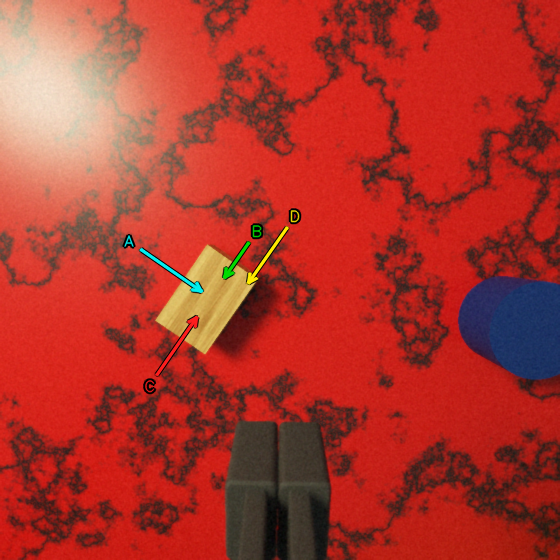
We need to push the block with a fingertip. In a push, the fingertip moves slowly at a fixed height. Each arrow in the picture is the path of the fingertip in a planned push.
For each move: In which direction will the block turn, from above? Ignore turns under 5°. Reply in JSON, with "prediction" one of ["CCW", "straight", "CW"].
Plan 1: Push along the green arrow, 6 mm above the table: {"prediction": "straight"}
